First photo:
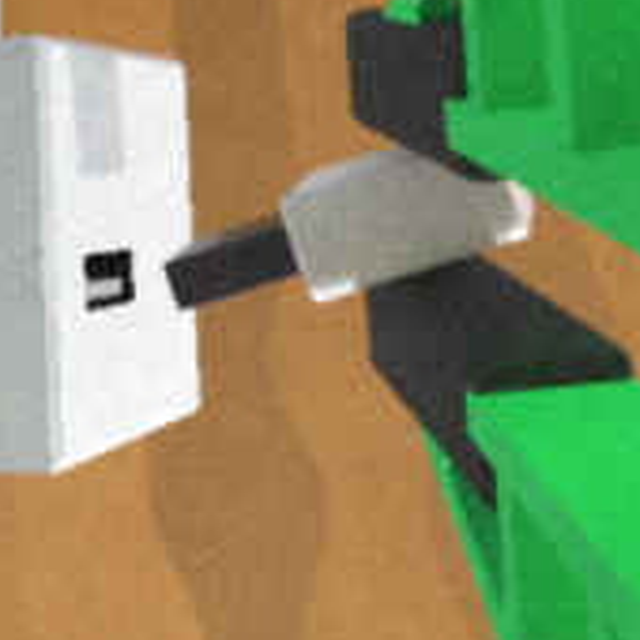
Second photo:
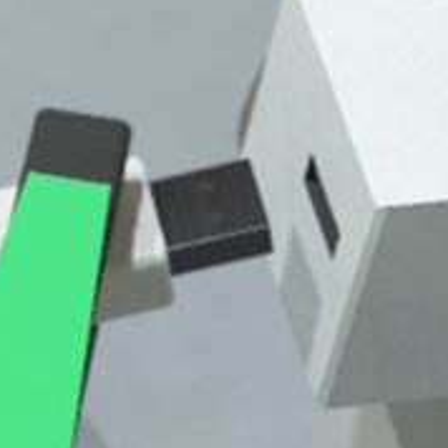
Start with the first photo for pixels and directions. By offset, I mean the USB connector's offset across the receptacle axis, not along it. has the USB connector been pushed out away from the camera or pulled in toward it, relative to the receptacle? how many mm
pushed out away from the camera, 1.2 mm
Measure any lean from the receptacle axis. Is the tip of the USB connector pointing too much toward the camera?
Yes
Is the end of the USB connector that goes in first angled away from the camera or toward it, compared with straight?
toward
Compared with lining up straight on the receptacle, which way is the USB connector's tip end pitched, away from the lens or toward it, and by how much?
Toward the lens, 2°
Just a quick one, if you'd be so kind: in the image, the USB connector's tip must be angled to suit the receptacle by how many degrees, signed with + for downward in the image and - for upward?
-15°
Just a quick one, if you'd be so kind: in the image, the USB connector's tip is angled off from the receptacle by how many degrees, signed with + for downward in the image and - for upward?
+15°
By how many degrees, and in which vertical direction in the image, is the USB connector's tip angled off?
15° down
